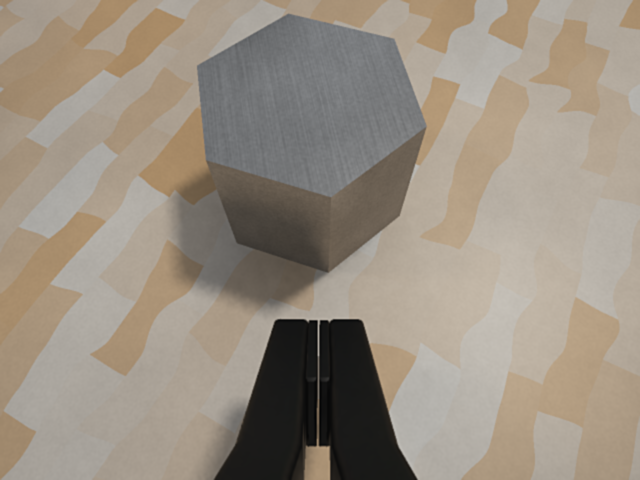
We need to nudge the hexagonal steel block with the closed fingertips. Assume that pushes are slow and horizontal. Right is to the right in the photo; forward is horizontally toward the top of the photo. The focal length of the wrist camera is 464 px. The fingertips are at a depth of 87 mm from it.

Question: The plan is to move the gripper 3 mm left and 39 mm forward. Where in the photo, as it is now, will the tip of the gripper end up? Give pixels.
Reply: (307, 174)

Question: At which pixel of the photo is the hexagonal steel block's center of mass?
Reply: (309, 149)

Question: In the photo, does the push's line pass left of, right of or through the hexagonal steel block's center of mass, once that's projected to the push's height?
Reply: Through it

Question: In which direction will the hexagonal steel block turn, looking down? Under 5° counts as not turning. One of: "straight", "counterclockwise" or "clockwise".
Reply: straight

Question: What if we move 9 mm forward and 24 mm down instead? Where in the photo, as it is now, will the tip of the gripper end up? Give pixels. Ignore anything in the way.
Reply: (319, 333)

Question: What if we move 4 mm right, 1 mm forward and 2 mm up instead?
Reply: (338, 339)

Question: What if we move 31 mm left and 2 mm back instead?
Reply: (150, 361)

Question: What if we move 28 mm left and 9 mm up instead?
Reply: (154, 337)
